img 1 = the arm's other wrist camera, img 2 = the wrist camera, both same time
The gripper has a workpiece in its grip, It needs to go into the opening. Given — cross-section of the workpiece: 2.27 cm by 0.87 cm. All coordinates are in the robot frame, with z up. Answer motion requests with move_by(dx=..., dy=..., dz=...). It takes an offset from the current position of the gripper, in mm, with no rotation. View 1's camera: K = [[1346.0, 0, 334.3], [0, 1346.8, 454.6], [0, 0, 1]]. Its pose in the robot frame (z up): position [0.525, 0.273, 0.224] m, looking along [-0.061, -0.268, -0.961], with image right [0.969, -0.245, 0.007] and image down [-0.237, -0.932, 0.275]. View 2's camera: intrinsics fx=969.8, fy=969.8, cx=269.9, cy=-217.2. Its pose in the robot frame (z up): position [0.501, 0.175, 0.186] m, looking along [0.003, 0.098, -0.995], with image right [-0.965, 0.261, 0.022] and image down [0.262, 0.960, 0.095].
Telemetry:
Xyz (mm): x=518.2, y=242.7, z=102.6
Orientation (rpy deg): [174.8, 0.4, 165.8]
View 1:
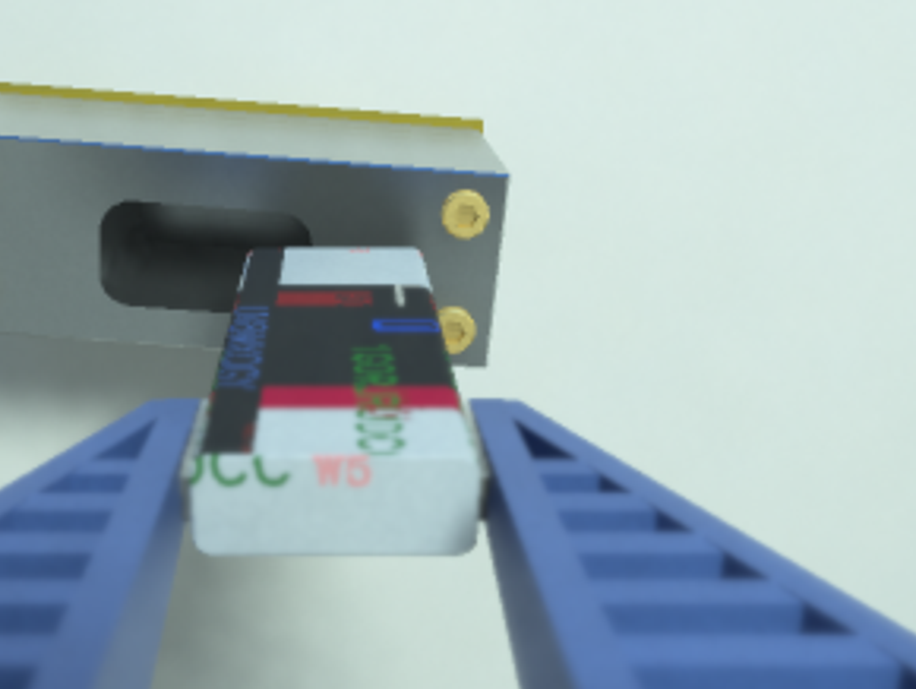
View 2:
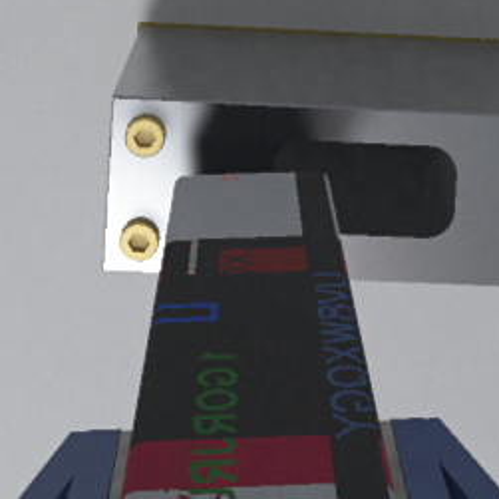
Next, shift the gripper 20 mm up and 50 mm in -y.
move_by(dx=0.0, dy=-50.0, dz=20.0)

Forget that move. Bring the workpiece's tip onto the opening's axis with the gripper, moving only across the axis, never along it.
move_by(dx=-16.5, dy=5.5, dz=0.0)
